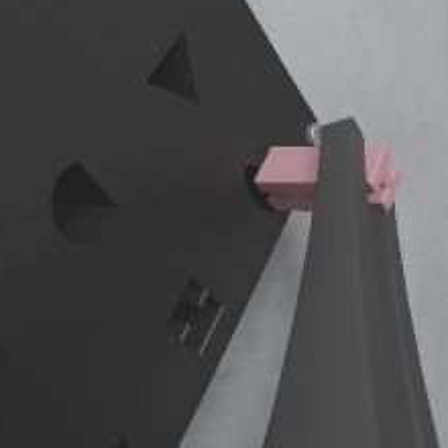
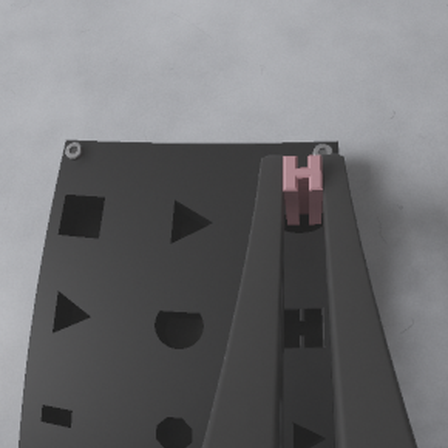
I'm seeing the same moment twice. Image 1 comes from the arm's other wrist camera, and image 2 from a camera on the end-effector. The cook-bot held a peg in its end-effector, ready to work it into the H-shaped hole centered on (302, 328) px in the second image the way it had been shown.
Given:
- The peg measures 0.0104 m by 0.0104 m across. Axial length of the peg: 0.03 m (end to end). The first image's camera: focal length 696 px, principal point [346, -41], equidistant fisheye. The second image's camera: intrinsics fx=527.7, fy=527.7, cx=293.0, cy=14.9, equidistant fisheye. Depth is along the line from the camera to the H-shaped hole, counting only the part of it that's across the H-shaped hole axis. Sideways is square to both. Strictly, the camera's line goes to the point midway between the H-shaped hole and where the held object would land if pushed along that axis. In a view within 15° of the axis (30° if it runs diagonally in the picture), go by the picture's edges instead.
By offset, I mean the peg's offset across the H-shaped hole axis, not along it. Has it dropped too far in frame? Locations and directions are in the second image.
No
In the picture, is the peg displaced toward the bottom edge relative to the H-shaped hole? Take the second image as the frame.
No
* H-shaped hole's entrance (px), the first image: [196, 316]
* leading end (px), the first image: [271, 178]
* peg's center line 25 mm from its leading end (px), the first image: [367, 178]
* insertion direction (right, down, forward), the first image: [-0.86, 0.16, 0.48]
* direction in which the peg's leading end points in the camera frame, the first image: [-0.86, 0.16, 0.48]
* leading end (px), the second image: [303, 210]
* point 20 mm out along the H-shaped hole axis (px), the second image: [301, 318]
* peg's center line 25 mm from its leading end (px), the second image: [303, 179]
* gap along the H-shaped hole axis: 0 mm
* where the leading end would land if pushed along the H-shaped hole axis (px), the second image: [303, 210]
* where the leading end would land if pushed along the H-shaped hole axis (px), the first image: [270, 178]
